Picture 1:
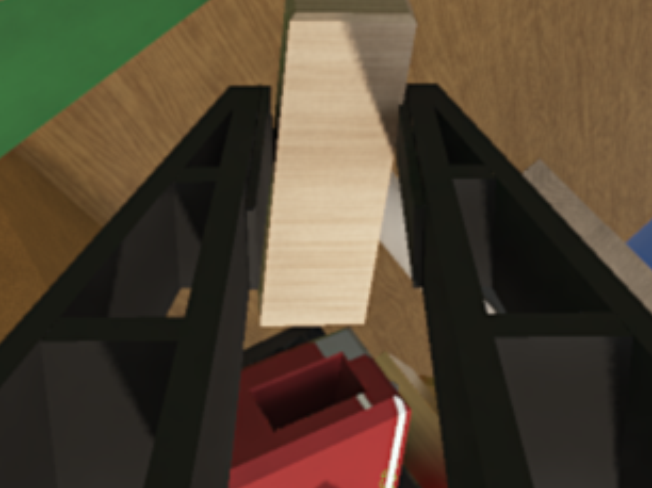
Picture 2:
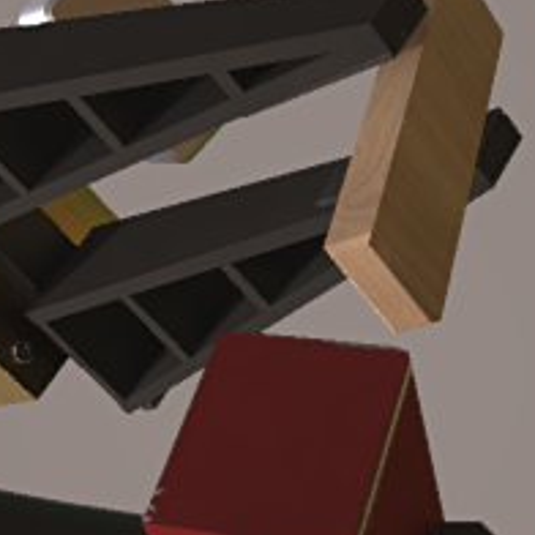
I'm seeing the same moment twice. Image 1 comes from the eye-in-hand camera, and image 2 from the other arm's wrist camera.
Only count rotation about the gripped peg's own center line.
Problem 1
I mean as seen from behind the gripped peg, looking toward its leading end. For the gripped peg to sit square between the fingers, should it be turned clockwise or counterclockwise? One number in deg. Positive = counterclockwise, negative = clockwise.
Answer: -6
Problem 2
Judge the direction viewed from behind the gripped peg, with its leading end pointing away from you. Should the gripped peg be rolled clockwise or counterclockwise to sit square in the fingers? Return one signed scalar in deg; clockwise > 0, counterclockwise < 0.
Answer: 6
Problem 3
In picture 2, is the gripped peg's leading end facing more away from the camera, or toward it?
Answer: toward
